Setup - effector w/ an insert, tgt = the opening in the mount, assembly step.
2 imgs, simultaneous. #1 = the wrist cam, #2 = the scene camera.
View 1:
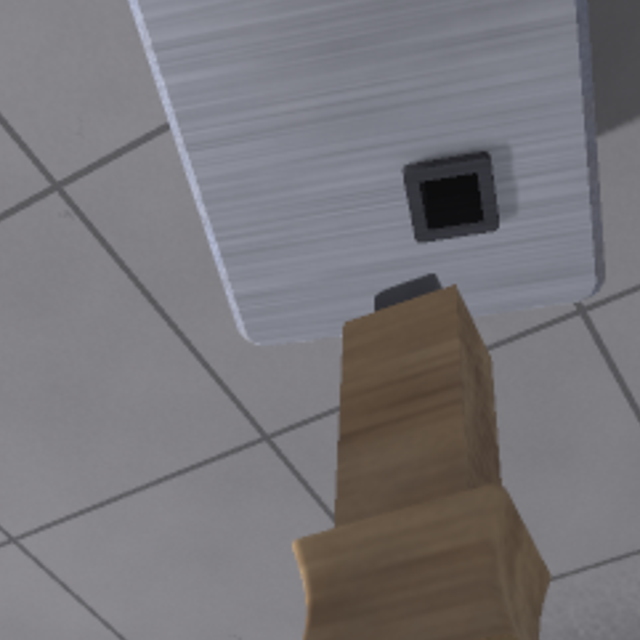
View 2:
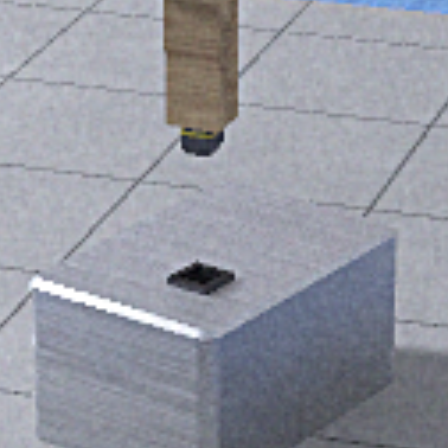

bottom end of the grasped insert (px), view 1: (417, 298)
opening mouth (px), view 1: (451, 202)
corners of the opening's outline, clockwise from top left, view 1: (418, 182), (477, 172), (484, 221), (427, 230)
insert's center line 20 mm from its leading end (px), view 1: (420, 458)
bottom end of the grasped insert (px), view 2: (202, 151)
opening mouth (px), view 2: (200, 275)
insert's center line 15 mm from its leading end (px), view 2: (201, 71)
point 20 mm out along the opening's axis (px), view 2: (200, 170)
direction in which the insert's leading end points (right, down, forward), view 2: [0.00, 0.92, 0.38]
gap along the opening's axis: 0.021 m
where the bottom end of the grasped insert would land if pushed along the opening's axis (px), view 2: (203, 262)
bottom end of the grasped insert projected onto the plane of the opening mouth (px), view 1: (414, 167)

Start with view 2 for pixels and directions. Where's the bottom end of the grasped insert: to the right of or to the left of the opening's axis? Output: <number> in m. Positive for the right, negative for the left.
0.000

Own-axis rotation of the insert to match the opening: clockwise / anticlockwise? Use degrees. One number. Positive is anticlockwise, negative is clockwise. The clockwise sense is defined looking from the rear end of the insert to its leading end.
-13

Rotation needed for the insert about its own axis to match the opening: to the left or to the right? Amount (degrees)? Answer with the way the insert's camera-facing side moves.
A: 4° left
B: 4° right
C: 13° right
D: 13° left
D

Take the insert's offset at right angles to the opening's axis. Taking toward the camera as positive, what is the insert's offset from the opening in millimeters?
-6 mm

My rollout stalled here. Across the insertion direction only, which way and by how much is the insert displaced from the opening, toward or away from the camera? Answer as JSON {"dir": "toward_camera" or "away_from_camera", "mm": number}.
{"dir": "away_from_camera", "mm": 6}

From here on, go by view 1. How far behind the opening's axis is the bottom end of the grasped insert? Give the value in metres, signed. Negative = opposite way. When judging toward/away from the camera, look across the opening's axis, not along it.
-0.004
